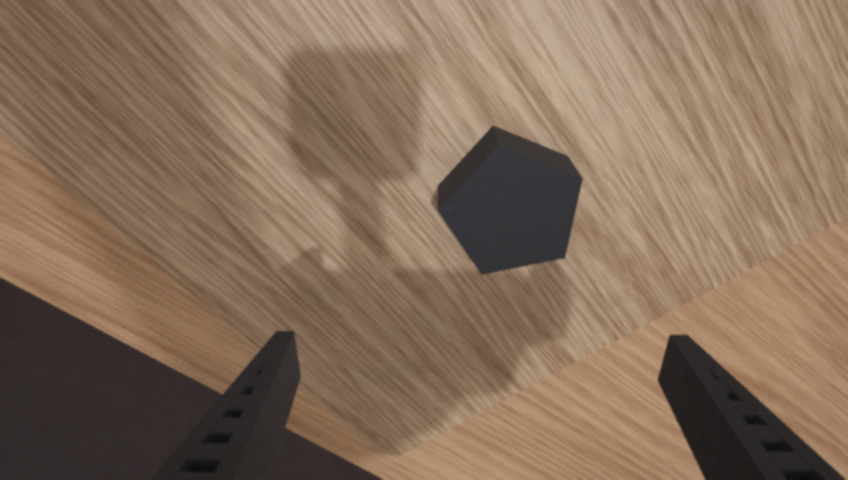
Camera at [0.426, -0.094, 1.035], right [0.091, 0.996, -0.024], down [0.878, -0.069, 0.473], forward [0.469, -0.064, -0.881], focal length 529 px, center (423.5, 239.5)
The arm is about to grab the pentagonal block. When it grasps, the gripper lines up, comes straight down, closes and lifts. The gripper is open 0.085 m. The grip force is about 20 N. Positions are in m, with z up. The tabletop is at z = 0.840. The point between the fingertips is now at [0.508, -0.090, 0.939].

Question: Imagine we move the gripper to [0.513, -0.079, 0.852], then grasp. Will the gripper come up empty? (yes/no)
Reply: no

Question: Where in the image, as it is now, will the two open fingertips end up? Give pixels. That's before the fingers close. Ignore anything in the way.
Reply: [381, 211] and [605, 212]
